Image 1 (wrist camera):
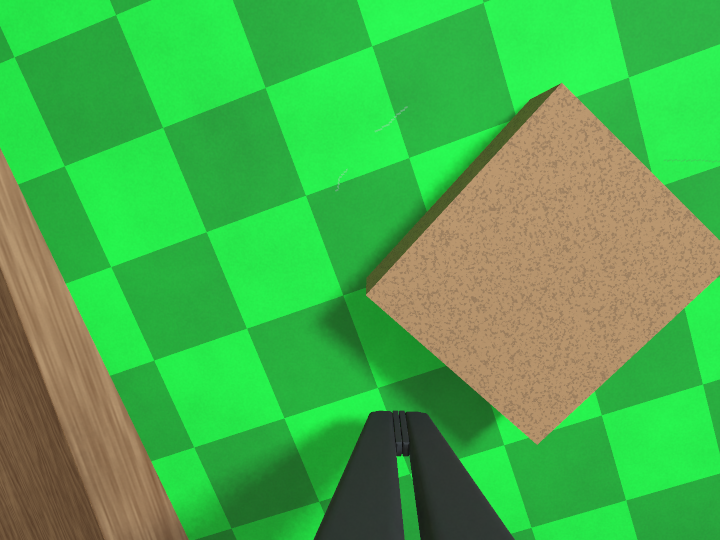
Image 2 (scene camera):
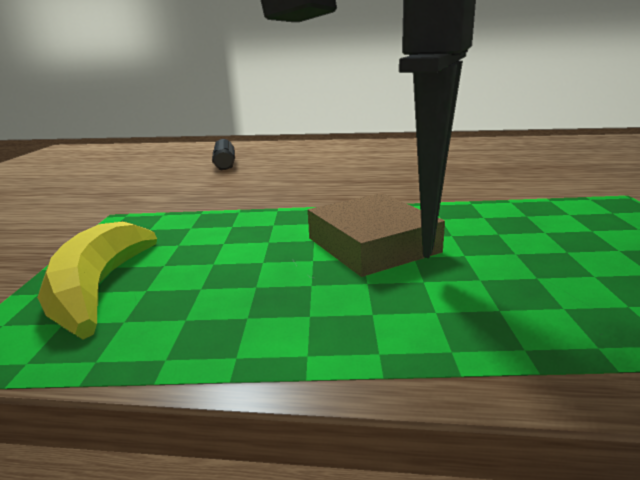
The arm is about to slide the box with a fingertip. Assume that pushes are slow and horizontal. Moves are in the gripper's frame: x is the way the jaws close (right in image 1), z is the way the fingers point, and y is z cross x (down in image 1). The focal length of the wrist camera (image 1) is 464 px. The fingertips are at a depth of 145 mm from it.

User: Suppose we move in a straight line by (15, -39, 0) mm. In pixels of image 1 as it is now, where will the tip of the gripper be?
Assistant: (453, 297)

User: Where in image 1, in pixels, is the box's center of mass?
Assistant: (533, 269)

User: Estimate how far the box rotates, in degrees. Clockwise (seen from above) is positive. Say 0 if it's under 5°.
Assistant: 12

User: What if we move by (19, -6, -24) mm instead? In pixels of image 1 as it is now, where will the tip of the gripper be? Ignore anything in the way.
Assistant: (477, 443)

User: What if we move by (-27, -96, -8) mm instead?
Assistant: (308, 85)
